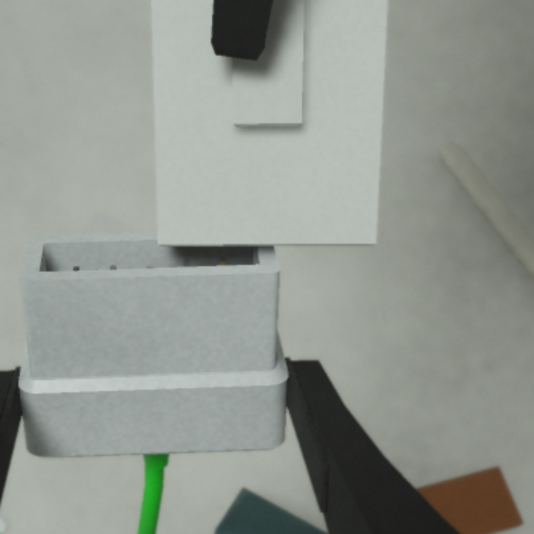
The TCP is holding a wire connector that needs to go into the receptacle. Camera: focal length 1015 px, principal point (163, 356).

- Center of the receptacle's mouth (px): (149, 253)
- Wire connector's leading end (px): (265, 239)
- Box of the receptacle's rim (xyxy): [39, 236, 260, 271]
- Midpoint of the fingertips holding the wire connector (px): (244, 26)
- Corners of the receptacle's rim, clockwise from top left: (43, 243), (253, 236), (260, 264), (39, 271)
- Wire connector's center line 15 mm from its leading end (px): (267, 104)
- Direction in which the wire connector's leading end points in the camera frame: [0.02, 0.94, 0.34]
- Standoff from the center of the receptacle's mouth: 1.0 mm
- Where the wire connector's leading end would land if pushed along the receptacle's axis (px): (265, 247)
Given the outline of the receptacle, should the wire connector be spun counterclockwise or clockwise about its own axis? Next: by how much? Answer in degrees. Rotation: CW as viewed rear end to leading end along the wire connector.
7 deg counterclockwise
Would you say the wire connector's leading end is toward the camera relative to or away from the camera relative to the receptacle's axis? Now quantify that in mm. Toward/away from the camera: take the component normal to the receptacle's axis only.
1.3 mm away
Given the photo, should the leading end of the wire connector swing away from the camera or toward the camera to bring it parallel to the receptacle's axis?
Away
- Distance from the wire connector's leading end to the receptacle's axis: 13.3 mm
